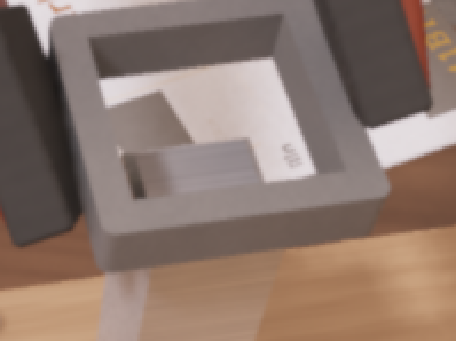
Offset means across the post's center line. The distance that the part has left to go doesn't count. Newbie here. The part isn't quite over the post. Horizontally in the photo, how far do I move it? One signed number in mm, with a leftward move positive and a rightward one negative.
-1 mm
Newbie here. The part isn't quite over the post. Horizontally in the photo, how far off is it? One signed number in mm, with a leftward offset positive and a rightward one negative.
+1 mm
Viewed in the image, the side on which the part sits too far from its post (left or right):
Left
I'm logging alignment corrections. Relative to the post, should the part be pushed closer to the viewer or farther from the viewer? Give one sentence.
It should be pushed closer to the viewer.
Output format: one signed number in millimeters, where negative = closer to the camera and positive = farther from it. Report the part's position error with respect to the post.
3
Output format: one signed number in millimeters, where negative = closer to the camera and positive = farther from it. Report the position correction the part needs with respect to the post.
-3
